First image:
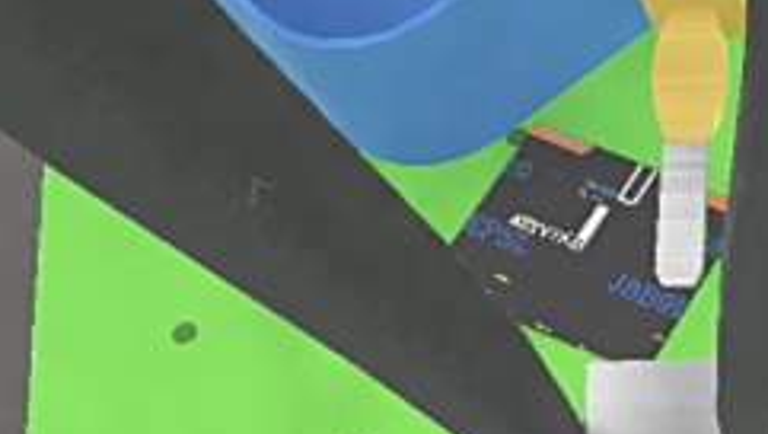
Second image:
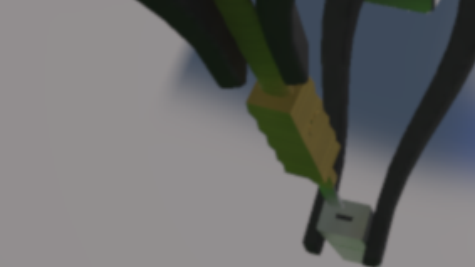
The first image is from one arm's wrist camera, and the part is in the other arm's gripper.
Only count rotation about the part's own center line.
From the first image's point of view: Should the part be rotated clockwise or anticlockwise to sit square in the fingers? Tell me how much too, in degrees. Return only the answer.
clockwise, 20.9°
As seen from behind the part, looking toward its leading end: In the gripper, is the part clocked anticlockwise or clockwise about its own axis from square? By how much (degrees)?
clockwise, 20.9°
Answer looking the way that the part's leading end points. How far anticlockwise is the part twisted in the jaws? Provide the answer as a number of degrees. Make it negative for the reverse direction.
-20.9
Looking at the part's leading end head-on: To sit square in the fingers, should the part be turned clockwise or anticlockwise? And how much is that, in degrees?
clockwise, 20.9°
